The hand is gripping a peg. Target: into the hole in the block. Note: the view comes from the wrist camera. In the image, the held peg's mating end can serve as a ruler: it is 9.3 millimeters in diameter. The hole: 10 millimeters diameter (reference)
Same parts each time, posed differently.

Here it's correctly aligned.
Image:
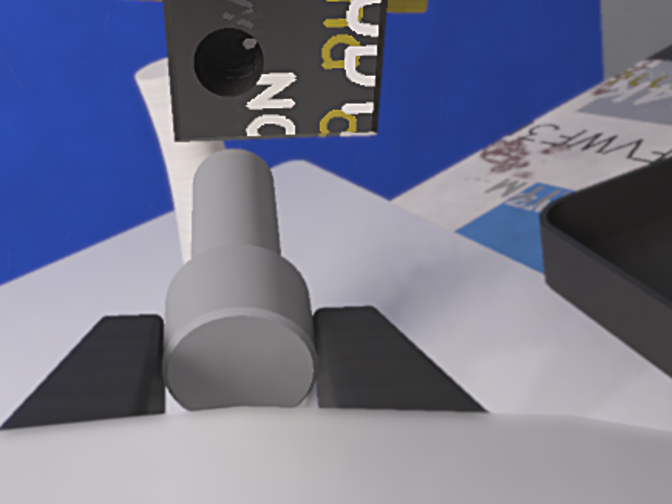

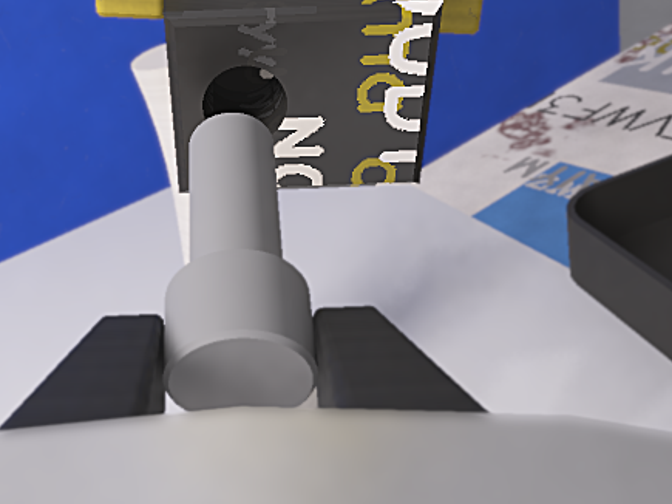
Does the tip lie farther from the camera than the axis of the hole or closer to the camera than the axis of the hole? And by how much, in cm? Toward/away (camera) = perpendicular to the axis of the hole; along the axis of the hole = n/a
Closer, 0.01 cm
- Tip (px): (231, 148)
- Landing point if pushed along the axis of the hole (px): (229, 105)
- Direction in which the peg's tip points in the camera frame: [-0.03, -0.81, 0.59]
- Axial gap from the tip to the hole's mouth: 0.93 cm

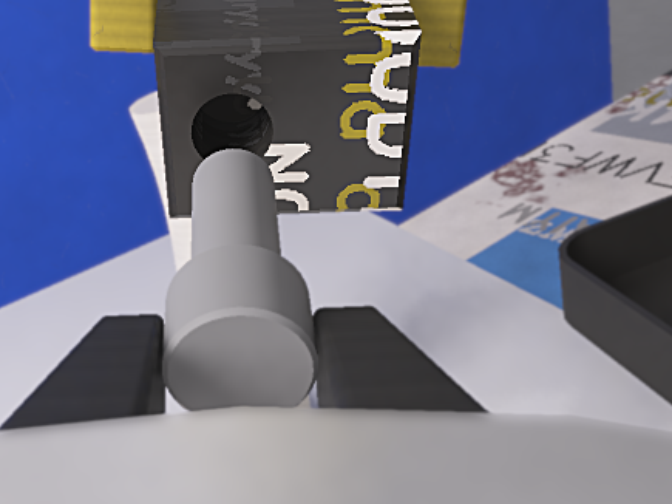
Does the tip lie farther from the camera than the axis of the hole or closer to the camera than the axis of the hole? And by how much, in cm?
Farther, 0.14 cm
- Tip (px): (233, 186)
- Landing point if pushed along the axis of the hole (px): (231, 143)
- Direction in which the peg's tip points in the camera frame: [-0.02, -0.67, 0.74]
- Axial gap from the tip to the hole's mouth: 1.02 cm

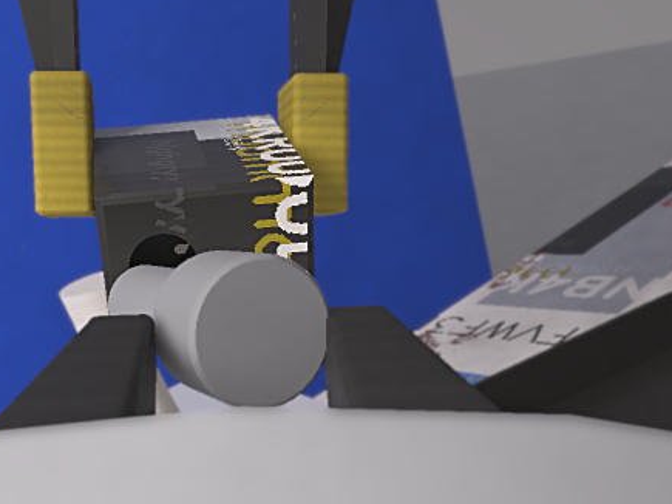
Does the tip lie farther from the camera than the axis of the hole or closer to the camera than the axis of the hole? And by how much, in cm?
Closer, 0.48 cm
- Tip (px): (146, 304)
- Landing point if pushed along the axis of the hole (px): (138, 238)
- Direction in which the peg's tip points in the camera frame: [-0.41, -0.16, 0.90]
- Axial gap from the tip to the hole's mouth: 2.26 cm
